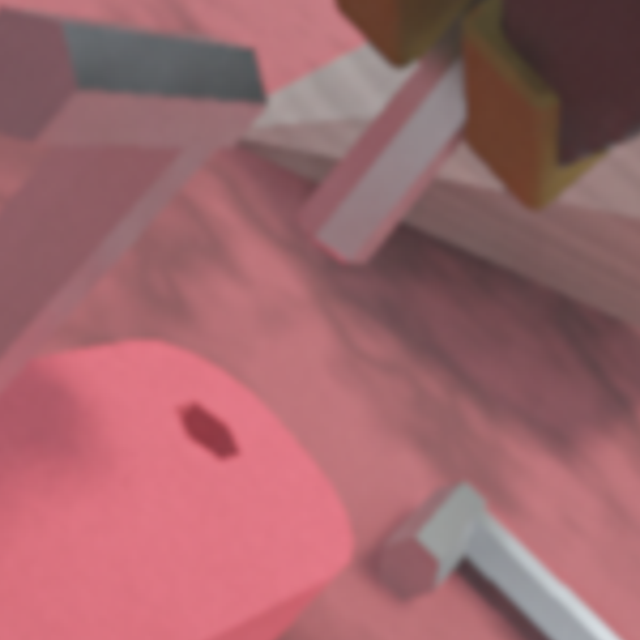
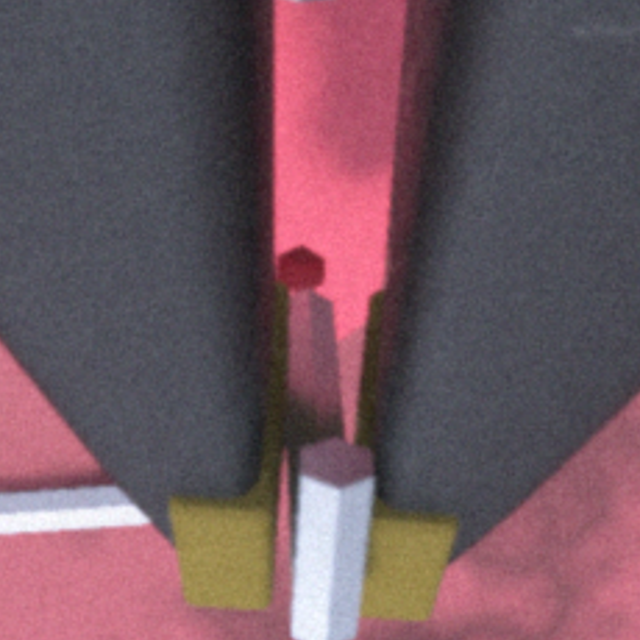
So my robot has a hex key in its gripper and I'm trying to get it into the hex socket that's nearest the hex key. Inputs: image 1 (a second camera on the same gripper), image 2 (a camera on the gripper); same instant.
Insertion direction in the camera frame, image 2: [0.01, -0.63, 0.77]
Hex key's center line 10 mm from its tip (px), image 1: x=434, y=111
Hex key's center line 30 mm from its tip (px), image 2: x=323, y=561
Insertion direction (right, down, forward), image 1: [-0.67, 0.72, 0.16]
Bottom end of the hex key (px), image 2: x=306, y=311
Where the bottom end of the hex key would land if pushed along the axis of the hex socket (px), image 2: x=313, y=224
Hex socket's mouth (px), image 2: x=300, y=270
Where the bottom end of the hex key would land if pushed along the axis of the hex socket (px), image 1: x=158, y=429
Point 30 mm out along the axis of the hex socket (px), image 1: x=524, y=84
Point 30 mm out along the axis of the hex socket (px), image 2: x=282, y=454
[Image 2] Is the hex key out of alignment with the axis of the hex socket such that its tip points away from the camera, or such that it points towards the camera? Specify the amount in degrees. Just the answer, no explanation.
Towards, 4°
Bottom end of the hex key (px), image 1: x=328, y=242
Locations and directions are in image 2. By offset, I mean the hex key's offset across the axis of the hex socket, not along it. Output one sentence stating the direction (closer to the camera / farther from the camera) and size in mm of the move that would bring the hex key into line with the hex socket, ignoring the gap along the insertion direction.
Move it 4.8 mm farther from the camera.
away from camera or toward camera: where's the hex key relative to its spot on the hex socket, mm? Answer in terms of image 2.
toward camera, 4.8 mm
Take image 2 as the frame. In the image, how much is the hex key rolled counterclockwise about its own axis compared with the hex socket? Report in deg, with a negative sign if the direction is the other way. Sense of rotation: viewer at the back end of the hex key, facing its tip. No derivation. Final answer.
0
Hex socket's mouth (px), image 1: x=208, y=430
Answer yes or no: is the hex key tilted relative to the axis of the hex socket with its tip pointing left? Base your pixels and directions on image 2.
Yes
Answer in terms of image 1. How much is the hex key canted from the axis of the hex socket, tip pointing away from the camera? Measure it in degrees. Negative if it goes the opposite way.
-6
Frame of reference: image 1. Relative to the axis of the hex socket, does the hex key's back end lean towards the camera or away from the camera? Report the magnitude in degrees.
Away, 6°
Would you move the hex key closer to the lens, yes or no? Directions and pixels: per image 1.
No
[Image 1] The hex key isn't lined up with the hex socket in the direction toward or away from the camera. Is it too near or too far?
Too near
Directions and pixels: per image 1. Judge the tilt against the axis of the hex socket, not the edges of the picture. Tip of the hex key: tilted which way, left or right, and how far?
3° to the right
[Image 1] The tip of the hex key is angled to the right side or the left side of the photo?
It is angled to the right side.
